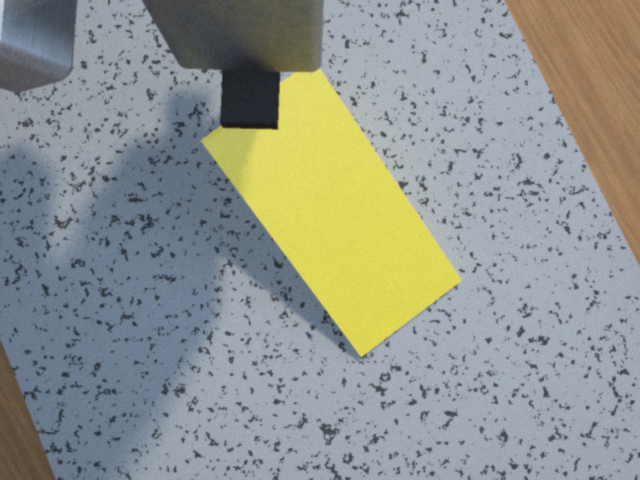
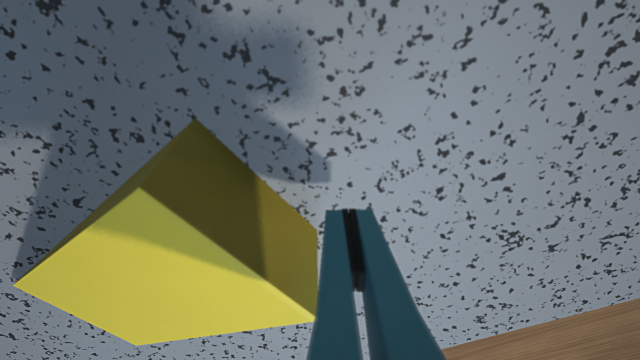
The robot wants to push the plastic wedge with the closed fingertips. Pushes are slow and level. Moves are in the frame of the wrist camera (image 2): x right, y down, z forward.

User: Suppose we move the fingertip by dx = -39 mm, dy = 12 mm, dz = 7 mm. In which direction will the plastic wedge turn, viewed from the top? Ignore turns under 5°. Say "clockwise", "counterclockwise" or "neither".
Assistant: neither
